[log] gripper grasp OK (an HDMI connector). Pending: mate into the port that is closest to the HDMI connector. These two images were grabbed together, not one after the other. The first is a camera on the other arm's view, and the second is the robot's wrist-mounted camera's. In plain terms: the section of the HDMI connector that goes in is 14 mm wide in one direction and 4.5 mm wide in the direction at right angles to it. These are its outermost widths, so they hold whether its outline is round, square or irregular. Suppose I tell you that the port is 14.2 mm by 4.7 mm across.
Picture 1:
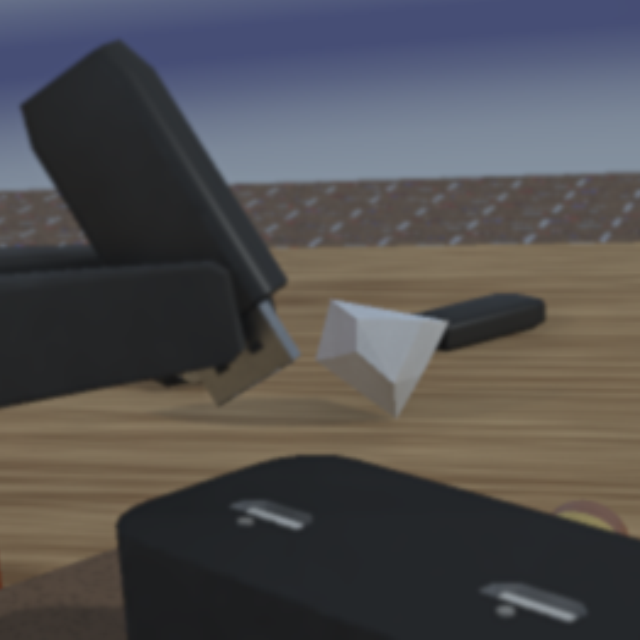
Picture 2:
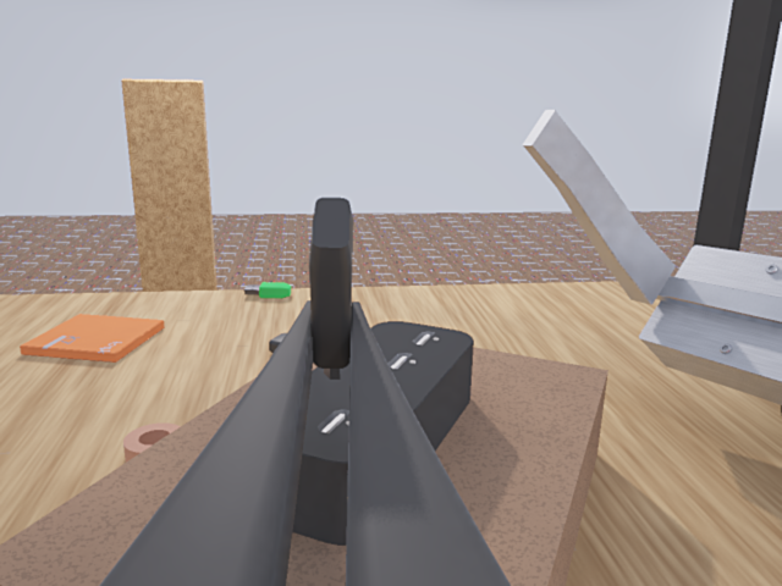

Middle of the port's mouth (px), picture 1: (274, 512)
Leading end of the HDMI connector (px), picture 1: (262, 379)
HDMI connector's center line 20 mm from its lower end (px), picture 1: (184, 255)
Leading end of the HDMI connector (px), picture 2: (332, 359)
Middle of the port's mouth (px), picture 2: (333, 420)
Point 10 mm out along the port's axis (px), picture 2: (333, 388)
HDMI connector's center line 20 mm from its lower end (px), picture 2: (332, 311)
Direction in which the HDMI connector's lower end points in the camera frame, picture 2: [-0.06, 0.68, 0.73]
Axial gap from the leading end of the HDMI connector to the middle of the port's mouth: 19 mm
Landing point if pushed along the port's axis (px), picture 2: (333, 420)
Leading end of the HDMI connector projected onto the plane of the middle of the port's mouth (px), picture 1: (275, 512)

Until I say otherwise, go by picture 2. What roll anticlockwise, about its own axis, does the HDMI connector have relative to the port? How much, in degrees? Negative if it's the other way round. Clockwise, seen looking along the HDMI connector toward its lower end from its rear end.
26

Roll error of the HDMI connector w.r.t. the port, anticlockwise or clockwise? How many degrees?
26° anticlockwise

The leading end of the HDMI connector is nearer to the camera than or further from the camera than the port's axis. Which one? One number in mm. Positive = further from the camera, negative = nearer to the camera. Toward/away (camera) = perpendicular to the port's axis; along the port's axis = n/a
0

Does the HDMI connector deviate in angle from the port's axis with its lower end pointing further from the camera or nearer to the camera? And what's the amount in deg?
30° further

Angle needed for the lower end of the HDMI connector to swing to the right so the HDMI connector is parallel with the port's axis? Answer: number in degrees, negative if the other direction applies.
0

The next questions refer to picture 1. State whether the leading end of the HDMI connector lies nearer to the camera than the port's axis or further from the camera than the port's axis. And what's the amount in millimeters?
0 mm
